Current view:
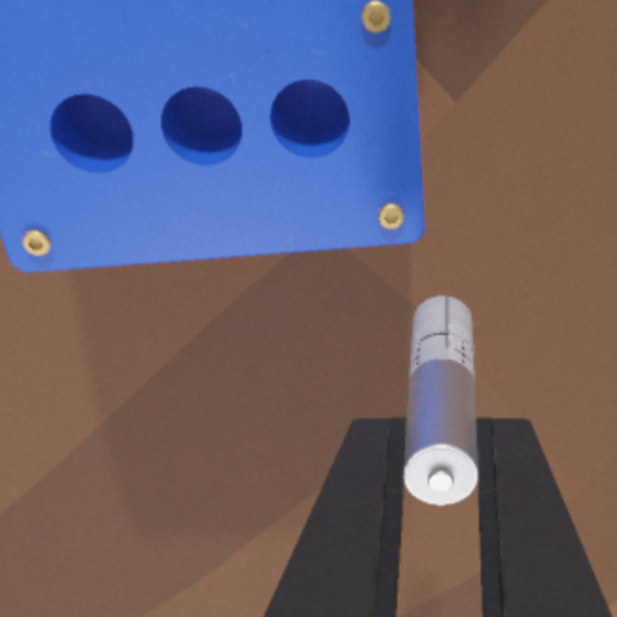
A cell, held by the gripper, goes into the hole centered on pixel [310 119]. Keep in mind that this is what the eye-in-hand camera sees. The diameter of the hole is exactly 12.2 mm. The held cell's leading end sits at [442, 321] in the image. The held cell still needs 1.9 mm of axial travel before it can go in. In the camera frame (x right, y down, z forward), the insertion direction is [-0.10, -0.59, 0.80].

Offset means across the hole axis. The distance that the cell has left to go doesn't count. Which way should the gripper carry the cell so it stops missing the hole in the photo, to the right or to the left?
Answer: It should carry it to the left.
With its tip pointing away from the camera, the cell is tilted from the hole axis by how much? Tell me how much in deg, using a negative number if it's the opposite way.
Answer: 1
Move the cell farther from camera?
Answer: No
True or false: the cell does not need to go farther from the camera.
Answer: True
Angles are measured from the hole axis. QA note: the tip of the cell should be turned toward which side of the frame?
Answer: Left
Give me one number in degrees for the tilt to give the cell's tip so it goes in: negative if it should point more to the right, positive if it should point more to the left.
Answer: +6°
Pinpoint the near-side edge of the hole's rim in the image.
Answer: [304, 79]
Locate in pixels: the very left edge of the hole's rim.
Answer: [270, 123]
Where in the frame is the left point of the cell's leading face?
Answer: [414, 323]
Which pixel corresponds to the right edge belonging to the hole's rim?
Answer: [349, 116]
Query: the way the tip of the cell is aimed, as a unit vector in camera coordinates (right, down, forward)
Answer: [0.00, -0.58, 0.81]
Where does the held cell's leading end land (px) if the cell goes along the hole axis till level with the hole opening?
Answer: [441, 316]
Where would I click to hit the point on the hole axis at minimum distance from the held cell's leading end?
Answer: [309, 123]
